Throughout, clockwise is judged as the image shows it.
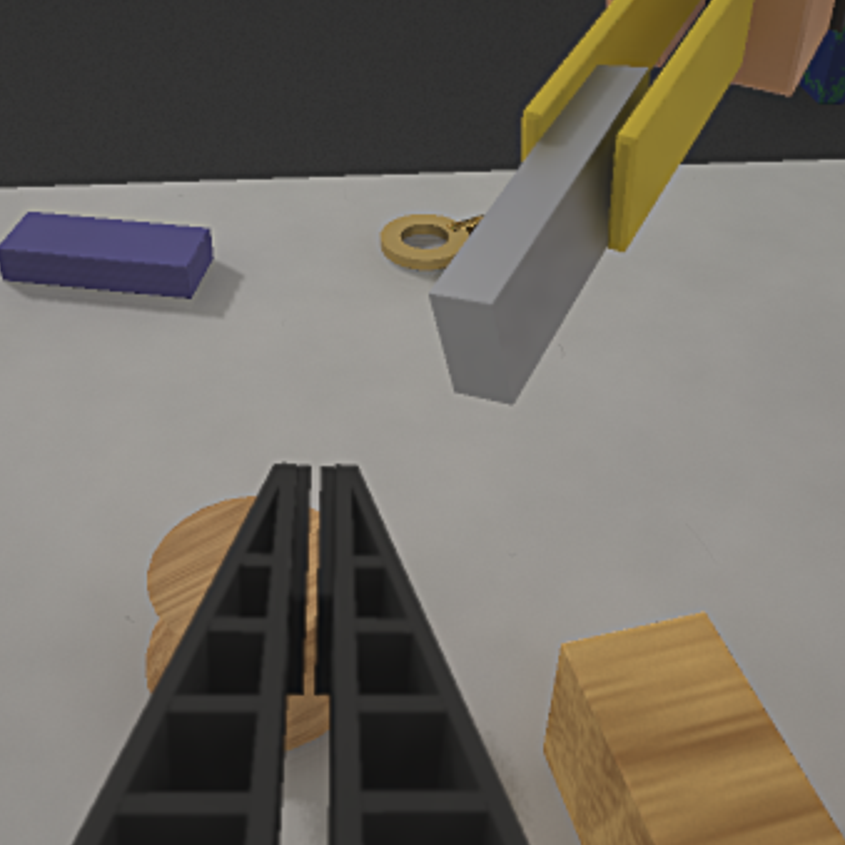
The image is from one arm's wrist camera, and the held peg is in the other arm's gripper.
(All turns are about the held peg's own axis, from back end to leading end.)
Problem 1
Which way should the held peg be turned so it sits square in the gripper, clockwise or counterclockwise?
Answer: clockwise
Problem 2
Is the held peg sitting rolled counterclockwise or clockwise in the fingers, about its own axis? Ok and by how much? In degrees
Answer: counterclockwise, 9.6°
